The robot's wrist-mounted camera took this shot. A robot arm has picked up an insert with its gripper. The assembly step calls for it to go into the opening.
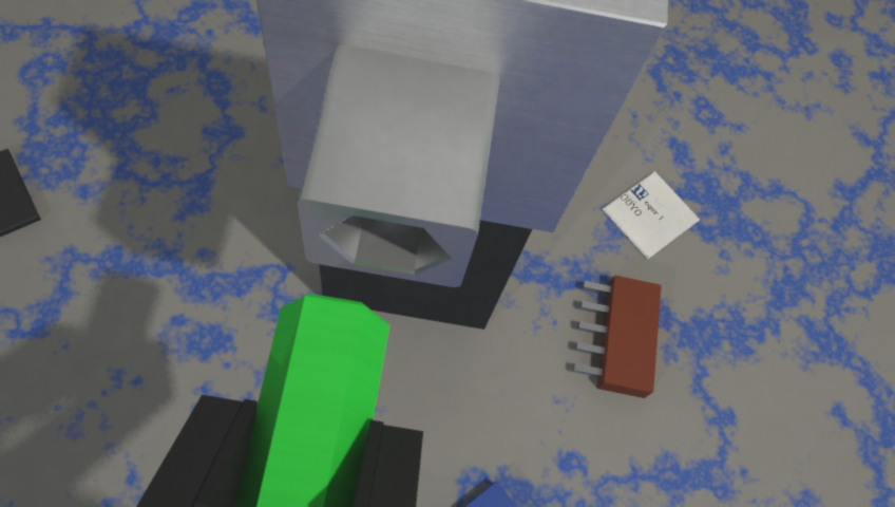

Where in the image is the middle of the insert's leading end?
[336, 312]

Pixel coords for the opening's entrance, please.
[385, 247]

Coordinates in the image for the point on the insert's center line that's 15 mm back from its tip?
[316, 407]

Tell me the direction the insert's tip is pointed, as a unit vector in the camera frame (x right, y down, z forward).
[0.14, -0.91, 0.40]

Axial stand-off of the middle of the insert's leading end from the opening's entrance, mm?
10.4 mm

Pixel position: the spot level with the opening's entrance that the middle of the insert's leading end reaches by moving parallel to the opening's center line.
[349, 252]

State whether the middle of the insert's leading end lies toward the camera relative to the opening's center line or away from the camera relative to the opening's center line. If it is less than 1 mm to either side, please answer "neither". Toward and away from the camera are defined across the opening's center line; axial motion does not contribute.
Away

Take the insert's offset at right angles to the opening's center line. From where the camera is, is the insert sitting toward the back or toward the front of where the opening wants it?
back

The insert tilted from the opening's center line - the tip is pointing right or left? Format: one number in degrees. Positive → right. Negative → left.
-0.2

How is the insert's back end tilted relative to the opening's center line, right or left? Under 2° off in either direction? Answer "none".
none

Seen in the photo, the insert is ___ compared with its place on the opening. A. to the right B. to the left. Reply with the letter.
B

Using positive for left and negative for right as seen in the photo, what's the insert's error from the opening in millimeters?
+5.5 mm

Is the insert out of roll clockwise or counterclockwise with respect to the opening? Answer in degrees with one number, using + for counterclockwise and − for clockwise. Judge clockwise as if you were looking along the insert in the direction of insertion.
0.0
